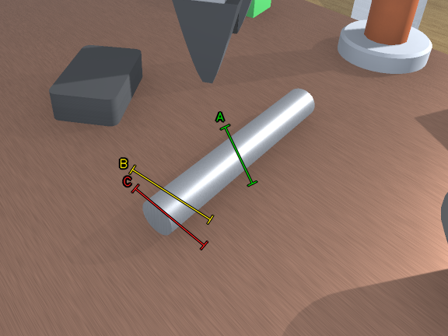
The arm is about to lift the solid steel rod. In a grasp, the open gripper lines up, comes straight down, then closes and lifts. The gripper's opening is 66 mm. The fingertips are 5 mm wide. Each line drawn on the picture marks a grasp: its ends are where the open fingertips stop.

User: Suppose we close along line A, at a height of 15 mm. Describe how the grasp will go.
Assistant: It slips out of the fingers as they lift.
